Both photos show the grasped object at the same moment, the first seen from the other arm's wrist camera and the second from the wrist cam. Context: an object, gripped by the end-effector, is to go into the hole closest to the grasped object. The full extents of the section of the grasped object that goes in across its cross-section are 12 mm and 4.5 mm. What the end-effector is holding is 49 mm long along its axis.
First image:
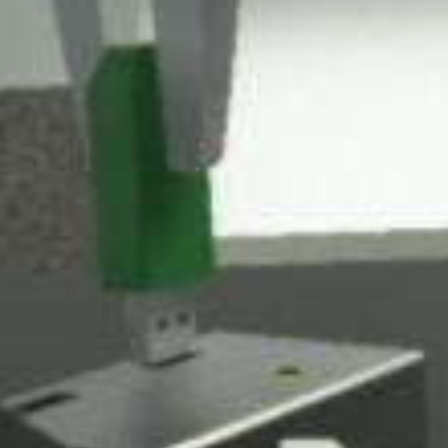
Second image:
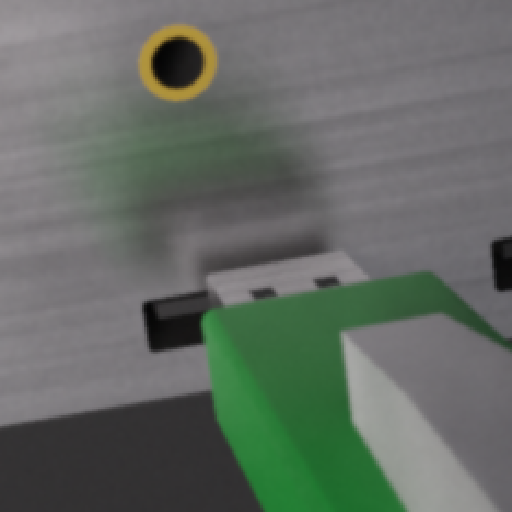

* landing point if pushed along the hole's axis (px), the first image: [165, 368]
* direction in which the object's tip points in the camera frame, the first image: [0.04, 0.96, 0.28]
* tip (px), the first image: [164, 355]
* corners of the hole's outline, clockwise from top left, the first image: [135, 366], [183, 350], [207, 353], [160, 369]
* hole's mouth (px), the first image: [172, 359]

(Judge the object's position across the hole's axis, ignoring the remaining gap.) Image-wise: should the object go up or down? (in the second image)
Down

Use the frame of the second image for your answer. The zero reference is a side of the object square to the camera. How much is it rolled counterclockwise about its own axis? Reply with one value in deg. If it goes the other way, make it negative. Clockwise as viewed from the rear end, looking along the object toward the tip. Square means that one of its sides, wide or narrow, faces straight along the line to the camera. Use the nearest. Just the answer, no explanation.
-27
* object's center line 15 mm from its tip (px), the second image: [338, 365]

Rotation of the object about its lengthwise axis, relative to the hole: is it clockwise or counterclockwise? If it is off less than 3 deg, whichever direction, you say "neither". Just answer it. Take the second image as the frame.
neither
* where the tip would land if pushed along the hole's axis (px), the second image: [270, 276]
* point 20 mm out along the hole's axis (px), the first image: [163, 238]
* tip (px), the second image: [277, 285]
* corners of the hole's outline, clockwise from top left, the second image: [140, 301], [281, 276], [288, 329], [149, 353]
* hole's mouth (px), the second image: [215, 315]

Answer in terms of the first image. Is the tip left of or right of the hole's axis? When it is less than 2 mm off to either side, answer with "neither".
neither

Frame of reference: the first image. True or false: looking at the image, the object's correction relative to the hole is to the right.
True
